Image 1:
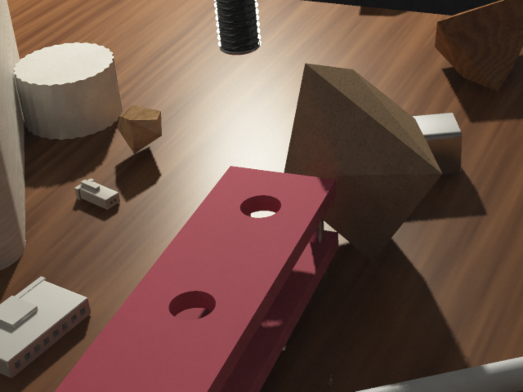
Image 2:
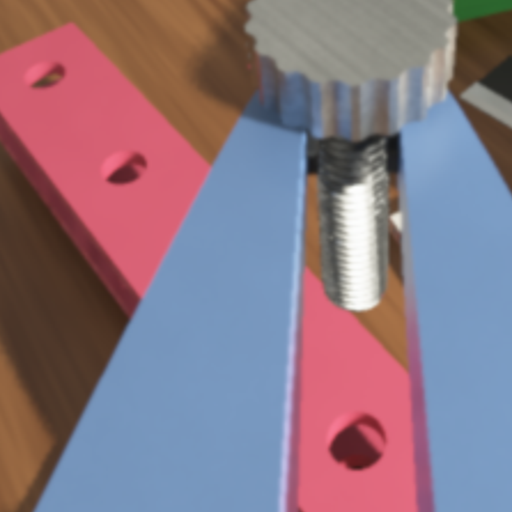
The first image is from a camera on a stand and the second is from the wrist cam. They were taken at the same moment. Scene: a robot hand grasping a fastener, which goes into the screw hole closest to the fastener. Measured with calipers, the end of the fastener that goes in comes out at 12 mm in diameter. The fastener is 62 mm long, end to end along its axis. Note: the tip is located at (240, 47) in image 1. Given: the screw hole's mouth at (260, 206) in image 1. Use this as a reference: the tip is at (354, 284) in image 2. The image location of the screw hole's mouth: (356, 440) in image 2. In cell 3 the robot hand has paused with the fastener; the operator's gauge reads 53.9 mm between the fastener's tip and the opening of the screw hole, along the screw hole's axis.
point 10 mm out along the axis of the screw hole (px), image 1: (258, 178)
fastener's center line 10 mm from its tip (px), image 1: (236, 13)
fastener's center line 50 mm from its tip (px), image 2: (351, 79)
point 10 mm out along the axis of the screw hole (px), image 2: (356, 417)
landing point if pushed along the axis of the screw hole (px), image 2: (356, 431)
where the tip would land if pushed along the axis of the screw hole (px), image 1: (255, 208)

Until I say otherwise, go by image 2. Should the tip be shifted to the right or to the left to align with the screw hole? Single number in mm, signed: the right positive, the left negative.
0

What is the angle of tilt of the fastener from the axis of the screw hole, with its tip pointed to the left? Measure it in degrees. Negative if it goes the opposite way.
0.0

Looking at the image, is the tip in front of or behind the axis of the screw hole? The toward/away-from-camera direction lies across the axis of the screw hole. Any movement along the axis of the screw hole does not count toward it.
behind
